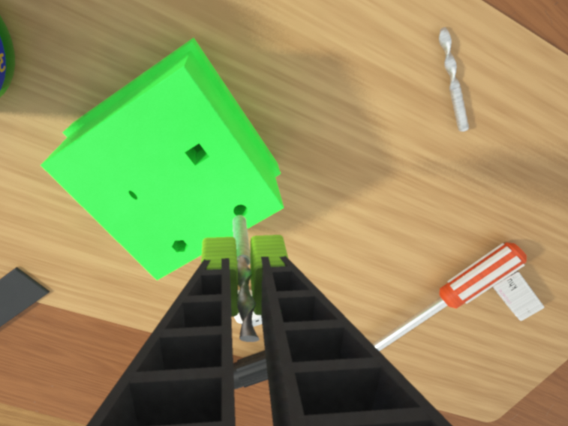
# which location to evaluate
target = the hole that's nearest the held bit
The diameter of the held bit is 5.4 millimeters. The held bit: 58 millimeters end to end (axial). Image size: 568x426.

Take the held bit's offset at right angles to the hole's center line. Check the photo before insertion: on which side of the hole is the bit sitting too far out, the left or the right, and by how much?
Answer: The left, 0.8 mm
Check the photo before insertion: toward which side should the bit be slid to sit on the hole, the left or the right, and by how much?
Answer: The right, 0.8 mm
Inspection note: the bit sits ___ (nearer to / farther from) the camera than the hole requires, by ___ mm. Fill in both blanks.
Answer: Nearer to, 7.4 mm
